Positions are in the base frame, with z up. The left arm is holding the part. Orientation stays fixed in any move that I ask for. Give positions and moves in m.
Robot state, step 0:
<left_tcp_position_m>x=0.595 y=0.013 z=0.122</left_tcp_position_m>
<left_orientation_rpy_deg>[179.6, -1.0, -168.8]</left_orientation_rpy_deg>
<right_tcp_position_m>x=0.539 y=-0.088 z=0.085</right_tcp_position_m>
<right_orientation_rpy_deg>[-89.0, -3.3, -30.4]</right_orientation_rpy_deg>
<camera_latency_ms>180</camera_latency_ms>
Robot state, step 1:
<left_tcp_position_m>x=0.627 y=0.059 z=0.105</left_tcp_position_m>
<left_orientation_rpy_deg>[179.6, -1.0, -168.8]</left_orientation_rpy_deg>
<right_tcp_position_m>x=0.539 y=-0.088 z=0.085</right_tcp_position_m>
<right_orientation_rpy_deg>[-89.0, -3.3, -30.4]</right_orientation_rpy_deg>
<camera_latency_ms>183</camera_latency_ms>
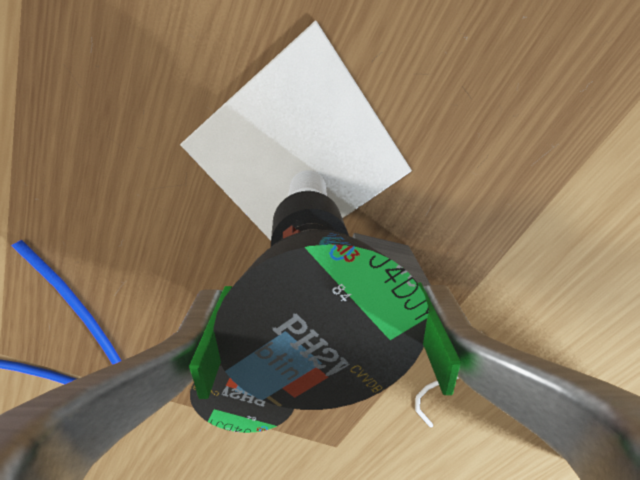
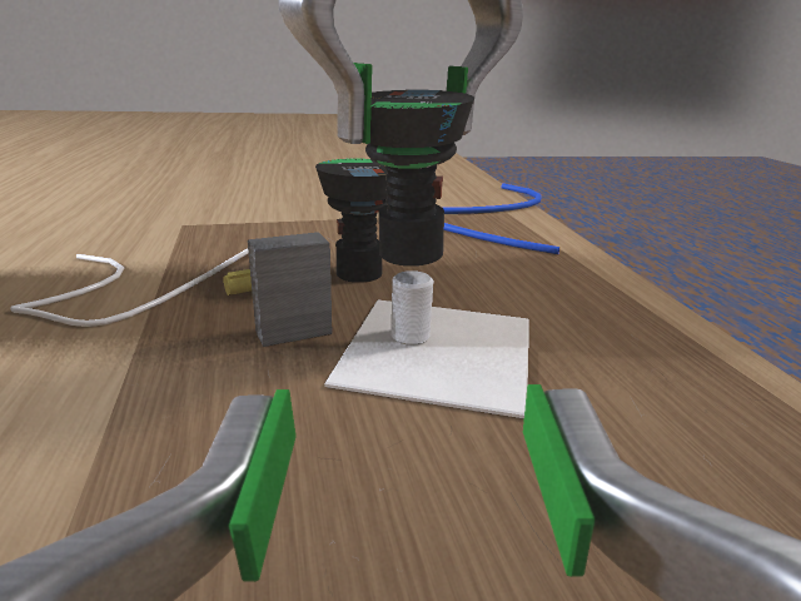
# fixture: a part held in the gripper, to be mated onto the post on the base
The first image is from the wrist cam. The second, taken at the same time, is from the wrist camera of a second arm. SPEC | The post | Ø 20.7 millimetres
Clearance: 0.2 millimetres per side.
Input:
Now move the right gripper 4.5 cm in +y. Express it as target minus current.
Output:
x=0.000 y=0.045 z=0.000
